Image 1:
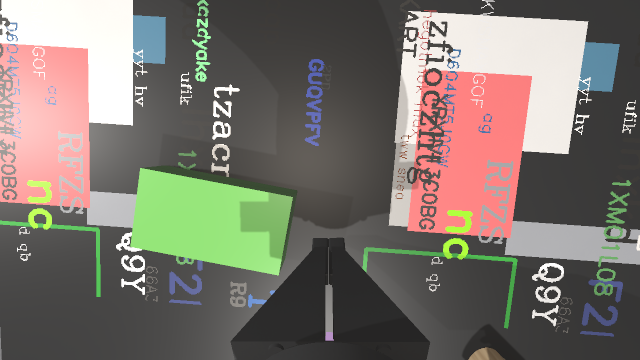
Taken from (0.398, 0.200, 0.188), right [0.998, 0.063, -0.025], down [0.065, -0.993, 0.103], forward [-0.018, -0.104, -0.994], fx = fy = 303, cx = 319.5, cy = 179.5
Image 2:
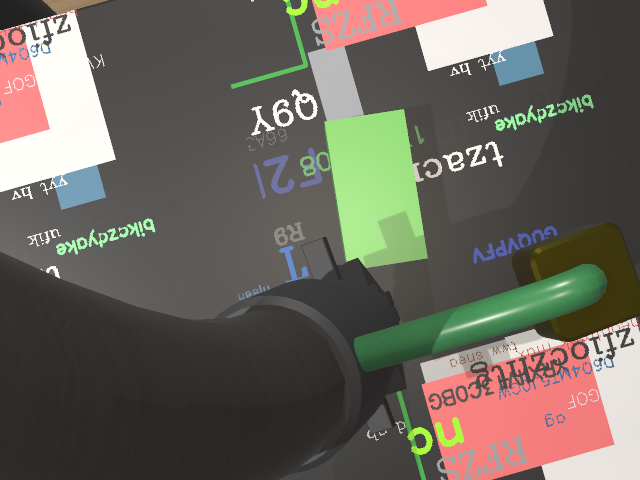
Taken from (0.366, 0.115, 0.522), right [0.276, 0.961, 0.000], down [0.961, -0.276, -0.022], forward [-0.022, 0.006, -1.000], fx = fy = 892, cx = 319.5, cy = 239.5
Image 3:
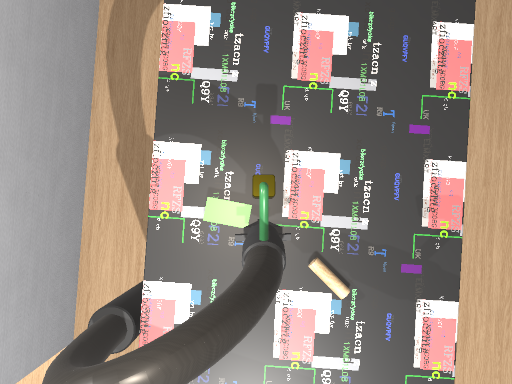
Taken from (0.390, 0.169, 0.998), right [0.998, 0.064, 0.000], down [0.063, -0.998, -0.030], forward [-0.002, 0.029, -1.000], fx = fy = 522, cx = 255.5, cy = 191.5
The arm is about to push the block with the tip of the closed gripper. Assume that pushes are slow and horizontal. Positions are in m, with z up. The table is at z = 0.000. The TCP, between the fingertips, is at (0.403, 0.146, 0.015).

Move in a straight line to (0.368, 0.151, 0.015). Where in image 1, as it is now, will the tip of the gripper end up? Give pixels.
(270, 228)

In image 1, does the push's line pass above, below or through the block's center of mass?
Through it

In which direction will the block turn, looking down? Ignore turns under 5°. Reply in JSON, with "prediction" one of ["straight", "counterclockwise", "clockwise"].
{"prediction": "straight"}

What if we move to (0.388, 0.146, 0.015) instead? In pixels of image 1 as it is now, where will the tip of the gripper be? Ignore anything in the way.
(304, 240)

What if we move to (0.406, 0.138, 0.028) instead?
(333, 262)

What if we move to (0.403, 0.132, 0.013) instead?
(327, 262)
